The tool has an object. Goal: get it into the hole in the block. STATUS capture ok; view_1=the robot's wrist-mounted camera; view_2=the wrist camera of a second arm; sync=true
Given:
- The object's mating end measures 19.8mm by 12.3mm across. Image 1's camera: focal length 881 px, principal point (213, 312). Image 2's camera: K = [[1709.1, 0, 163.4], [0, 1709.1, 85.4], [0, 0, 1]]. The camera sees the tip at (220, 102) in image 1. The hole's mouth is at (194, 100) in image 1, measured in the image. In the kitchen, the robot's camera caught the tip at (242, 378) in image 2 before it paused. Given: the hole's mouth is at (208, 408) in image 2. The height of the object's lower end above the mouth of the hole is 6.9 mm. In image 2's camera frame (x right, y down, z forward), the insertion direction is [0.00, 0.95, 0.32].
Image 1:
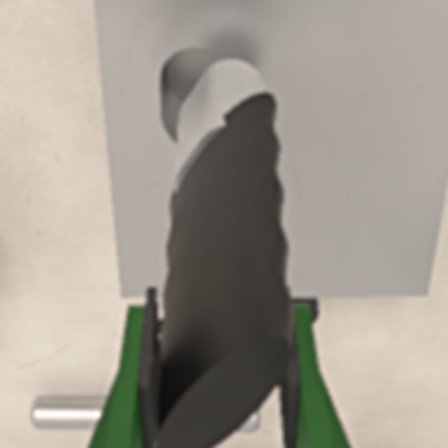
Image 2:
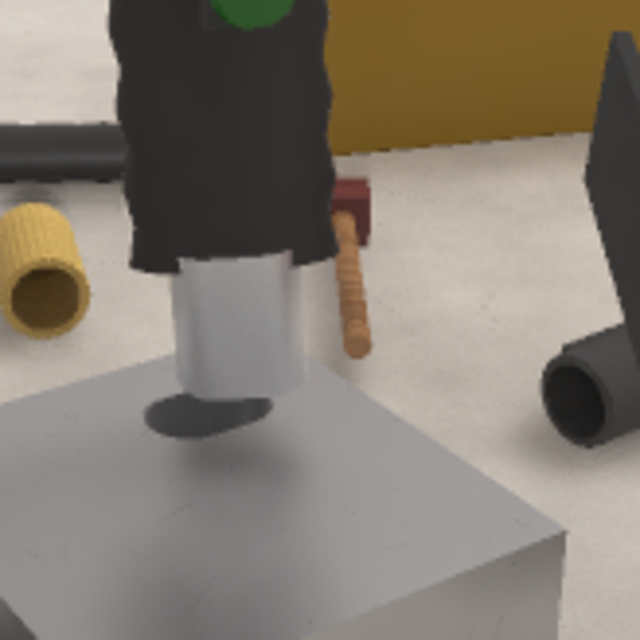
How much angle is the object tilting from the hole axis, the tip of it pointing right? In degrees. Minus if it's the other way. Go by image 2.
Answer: +4

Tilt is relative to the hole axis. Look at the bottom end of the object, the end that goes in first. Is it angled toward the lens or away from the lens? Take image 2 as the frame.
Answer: away

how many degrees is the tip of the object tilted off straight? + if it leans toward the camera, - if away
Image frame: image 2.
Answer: -2°

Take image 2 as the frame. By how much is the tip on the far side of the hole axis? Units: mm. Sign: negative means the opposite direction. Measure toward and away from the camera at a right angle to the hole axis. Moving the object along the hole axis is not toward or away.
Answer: -3

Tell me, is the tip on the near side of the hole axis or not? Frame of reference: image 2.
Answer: Yes

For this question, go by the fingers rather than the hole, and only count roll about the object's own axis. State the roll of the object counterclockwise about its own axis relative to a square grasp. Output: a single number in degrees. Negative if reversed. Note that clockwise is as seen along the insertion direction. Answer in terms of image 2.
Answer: -32

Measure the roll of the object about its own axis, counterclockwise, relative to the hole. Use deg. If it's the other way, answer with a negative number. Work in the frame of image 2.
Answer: -32

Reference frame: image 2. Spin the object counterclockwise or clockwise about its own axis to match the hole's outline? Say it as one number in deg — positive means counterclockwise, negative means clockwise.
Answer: +32
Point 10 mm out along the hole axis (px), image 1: (193, 122)
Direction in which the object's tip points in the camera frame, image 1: [0.01, -0.68, 0.73]
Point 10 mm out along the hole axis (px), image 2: (209, 351)
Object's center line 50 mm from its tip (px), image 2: (221, 73)
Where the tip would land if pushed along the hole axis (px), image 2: (242, 418)
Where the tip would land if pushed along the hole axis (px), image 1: (220, 87)

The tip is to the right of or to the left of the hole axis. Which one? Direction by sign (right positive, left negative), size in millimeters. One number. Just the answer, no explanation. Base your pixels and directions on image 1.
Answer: +5

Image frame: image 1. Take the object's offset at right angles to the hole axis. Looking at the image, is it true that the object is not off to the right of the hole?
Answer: No

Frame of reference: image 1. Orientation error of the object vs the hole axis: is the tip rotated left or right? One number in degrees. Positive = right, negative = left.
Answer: 0
